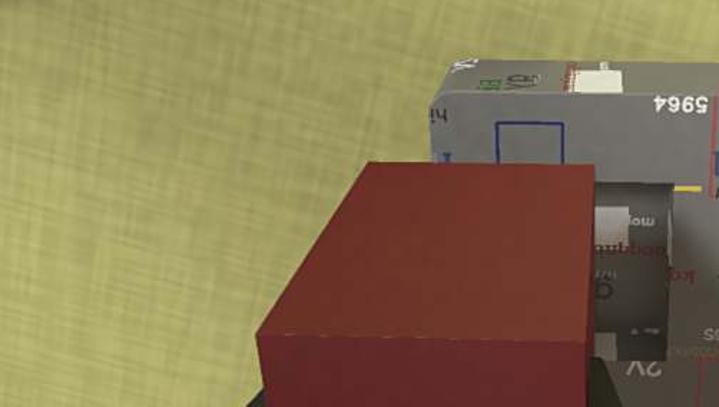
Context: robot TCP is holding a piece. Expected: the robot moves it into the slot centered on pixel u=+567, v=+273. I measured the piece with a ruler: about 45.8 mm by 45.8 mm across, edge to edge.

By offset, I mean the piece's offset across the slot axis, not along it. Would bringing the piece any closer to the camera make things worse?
Yes

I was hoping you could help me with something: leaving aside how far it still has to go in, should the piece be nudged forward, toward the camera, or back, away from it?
back

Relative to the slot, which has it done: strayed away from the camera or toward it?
toward

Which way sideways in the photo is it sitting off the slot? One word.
left
